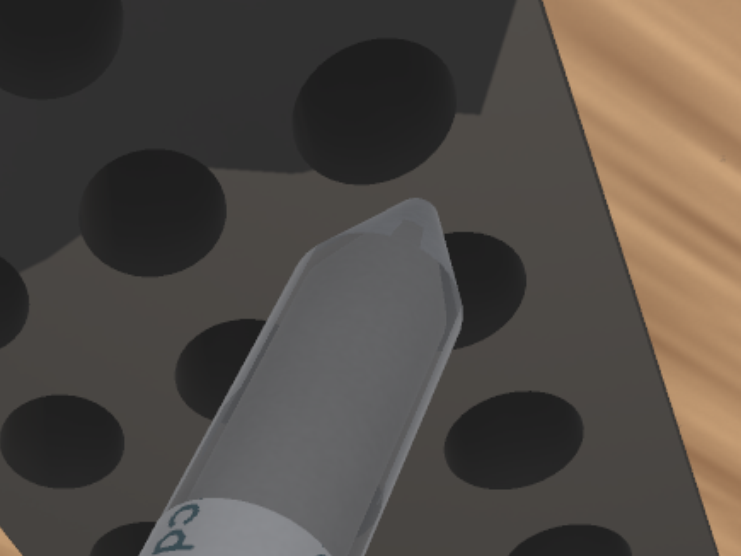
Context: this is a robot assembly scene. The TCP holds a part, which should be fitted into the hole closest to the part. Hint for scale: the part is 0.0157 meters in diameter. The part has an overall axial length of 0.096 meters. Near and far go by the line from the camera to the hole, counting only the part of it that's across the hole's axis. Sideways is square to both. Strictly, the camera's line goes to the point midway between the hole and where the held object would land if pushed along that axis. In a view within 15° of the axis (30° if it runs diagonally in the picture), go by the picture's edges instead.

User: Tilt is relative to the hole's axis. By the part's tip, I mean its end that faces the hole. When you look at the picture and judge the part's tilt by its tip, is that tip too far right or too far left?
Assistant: The tip is too far right.
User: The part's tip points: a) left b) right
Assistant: b
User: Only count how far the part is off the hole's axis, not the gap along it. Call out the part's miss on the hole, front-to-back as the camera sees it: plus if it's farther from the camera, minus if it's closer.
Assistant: +2 mm
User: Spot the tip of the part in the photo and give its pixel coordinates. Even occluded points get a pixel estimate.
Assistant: (417, 215)
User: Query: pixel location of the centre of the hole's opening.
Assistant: (373, 114)
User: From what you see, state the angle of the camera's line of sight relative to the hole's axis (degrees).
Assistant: 30 degrees
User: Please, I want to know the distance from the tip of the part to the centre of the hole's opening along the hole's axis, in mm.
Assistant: 16 mm
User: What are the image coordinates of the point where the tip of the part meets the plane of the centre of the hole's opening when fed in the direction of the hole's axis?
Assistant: (399, 126)
